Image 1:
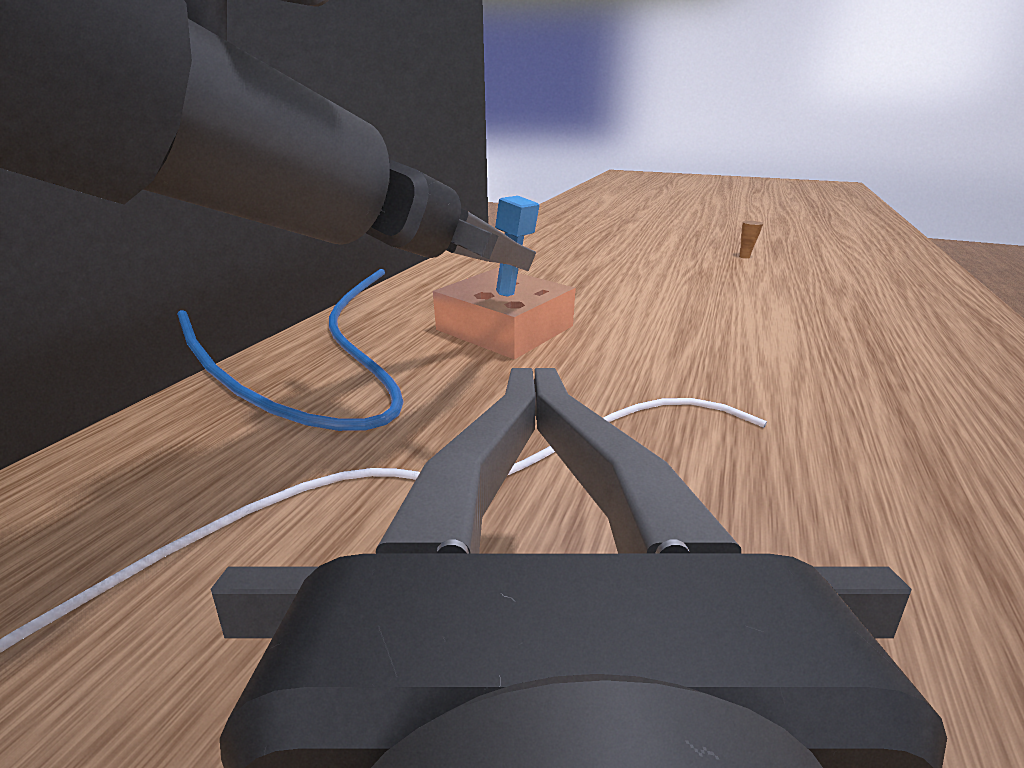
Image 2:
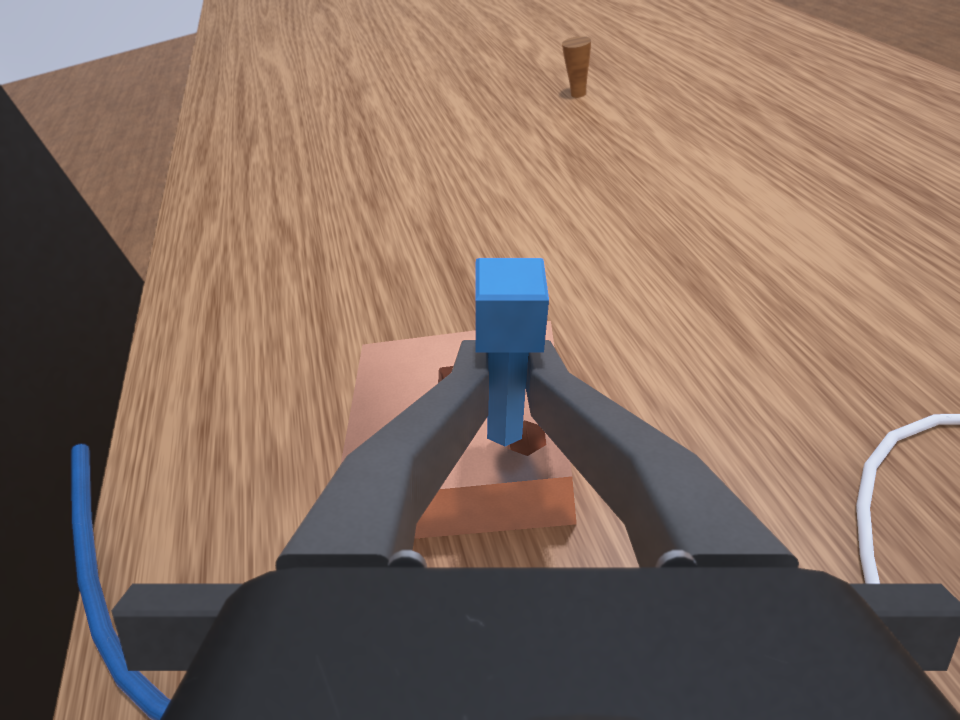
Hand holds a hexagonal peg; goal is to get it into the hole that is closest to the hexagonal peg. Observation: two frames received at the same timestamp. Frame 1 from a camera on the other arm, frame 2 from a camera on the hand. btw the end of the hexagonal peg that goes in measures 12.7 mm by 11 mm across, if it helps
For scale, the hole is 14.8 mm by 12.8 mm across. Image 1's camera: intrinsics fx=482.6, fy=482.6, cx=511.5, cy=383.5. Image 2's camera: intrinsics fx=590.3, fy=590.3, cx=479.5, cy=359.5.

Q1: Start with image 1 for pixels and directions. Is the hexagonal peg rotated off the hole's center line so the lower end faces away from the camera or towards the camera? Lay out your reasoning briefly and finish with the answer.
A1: If it were straight, the hexagonal peg would be seen about 70° from end-on
It's seen about 66° from end-on
Its rear end leans 70 - 66 = 4° towards the camera, so its lower end points away from the camera
Answer: Away
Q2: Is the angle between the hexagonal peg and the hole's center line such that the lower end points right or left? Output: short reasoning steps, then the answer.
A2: Lower end at (504, 293)
50 mm back along its center line: (516, 218)
If it were straight, that would be at (504, 216)
The difference has a component of 12.6 px right
At about 1.61 px/mm, that's 12.6 / 1.61 = 7.8 mm
Its rear end leans asin(7.8 / 50) = 9° that way, so its lower end points left
Answer: Left
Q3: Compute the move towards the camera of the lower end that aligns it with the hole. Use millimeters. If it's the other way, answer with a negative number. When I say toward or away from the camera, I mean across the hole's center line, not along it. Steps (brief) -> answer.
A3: Image 1: lower end at (504, 293), hole at (514, 304)
Image 2: lower end at (504, 432), hole at (526, 437)
Let g be the gap along the axis, d the offset away from image 1's camera, and s the offset to the right in image 1
s ≈ -6.6 mm
In image 1 it looks 7.9 mm out along the axis: 0.93 g + 0.37 d = 7.9
In image 2 it looks -6.7 mm across the axis (right is positive): -0.58 d + 0.82 s = -6.7
Solving: g = 7.6 mm, d = 2.2 mm
Answer: 2.2
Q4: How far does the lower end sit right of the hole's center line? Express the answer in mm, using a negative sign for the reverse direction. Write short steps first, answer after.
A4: Lower end at (504, 293), hole at (514, 304)
Gap along the axis ≈ 7.6 mm
Pushed straight in, it lands at (505, 303)
Its miss has a component of 9.6 px left
Scale that way ≈ 1.46 px/mm
Offset = 9.6 / 1.46 = 6.6 mm
Answer: -6.6
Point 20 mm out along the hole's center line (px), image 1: (514, 276)
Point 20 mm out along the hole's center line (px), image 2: (519, 399)
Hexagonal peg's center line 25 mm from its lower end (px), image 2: (506, 377)
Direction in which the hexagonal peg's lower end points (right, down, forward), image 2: [0.00, 0.73, 0.69]
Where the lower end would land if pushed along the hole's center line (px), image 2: (507, 445)
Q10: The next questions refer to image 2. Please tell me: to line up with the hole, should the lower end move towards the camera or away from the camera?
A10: Away
